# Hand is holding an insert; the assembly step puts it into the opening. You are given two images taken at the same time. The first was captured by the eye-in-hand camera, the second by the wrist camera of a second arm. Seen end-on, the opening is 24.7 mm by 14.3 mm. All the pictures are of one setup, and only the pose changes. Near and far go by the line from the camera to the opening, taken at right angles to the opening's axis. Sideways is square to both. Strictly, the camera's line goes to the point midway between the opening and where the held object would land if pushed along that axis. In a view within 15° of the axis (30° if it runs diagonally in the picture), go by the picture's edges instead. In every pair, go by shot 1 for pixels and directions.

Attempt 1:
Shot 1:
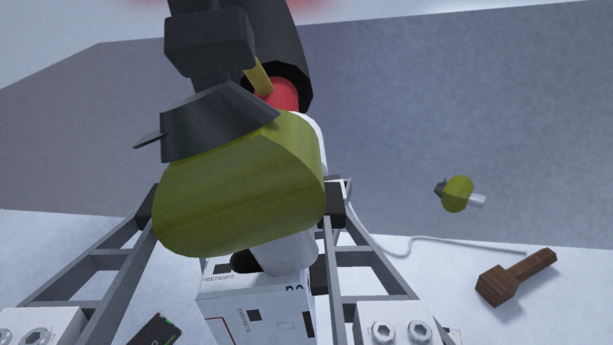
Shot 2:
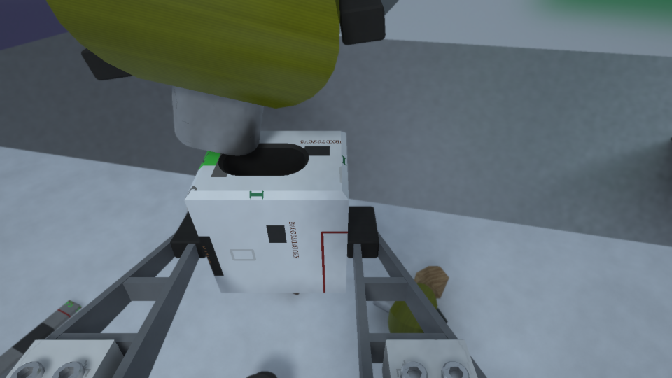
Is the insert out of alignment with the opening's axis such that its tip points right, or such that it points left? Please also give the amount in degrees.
right, 13°
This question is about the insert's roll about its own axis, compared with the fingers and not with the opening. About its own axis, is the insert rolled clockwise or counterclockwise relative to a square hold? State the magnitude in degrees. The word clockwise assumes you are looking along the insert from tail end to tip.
clockwise, 1°
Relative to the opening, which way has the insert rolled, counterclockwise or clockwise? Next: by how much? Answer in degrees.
0°
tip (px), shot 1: (291, 260)
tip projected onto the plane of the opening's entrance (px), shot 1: (293, 265)

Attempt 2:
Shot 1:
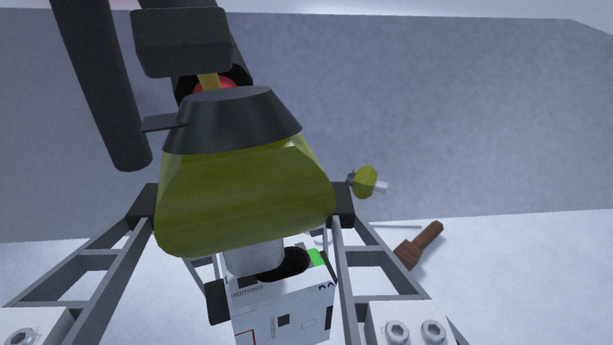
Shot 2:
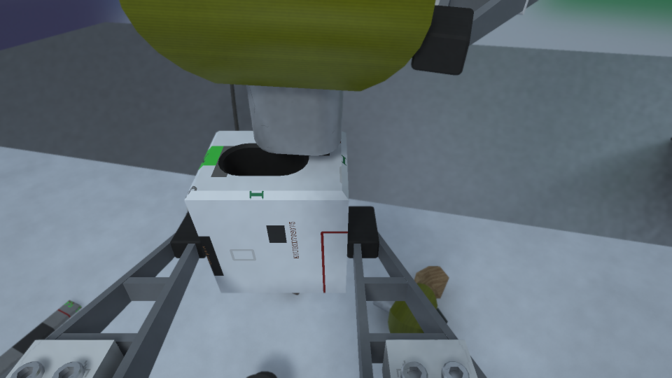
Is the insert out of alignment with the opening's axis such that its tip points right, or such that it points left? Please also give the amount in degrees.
right, 2°
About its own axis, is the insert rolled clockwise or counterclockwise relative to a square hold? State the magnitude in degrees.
counterclockwise, 15°
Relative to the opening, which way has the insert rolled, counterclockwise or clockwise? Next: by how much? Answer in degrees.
clockwise, 3°
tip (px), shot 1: (255, 260)
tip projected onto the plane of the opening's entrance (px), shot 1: (257, 270)

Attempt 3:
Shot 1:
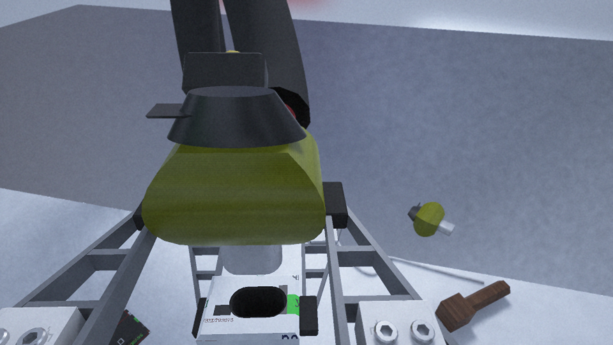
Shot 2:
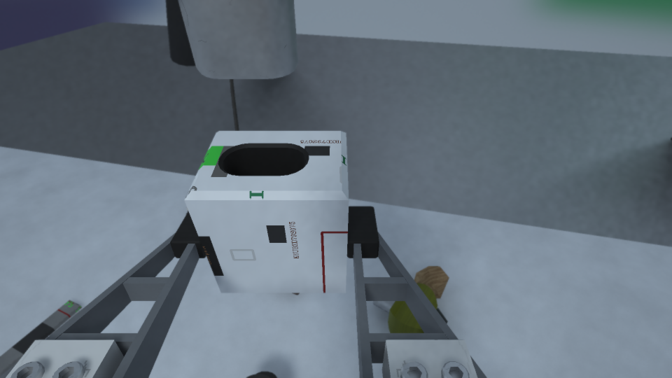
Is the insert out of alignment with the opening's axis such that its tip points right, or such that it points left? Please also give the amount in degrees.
0°
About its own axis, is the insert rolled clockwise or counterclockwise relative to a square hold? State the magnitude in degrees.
0°
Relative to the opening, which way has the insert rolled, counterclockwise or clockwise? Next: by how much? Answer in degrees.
0°
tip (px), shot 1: (253, 261)
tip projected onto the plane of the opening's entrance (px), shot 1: (258, 301)

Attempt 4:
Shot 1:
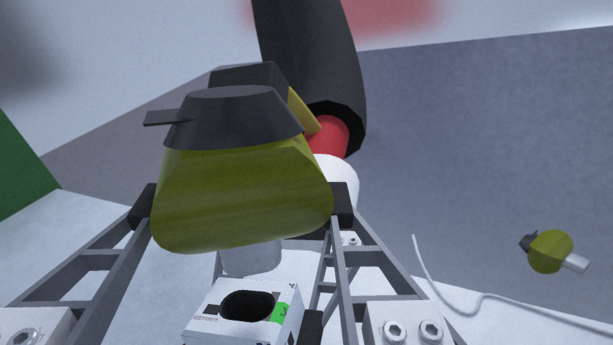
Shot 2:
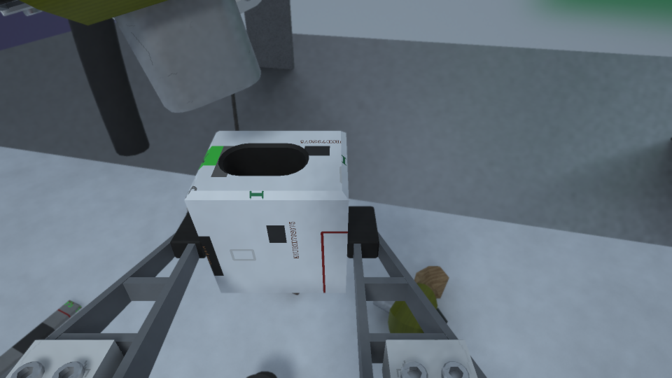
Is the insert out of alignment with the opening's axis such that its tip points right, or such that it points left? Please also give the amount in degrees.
left, 8°
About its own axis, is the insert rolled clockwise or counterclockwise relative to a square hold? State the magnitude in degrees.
counterclockwise, 13°
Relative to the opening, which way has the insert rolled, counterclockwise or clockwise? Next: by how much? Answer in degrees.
counterclockwise, 29°
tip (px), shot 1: (252, 261)
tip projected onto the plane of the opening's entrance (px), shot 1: (266, 300)

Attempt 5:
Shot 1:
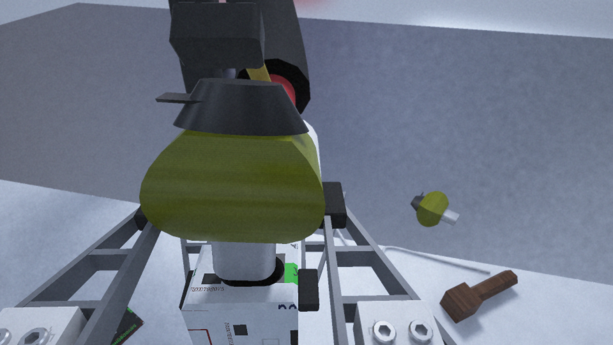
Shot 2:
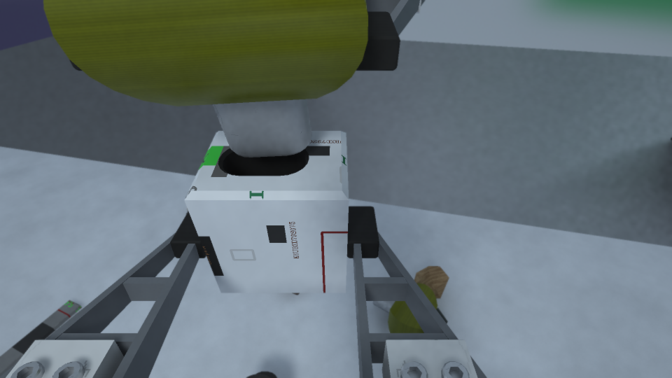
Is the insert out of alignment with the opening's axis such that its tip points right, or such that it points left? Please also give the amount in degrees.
left, 5°
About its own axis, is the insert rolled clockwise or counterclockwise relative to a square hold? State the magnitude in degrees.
0°
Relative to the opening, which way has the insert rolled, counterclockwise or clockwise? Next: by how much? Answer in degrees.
0°
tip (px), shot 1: (244, 268)
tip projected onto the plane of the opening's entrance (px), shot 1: (245, 275)
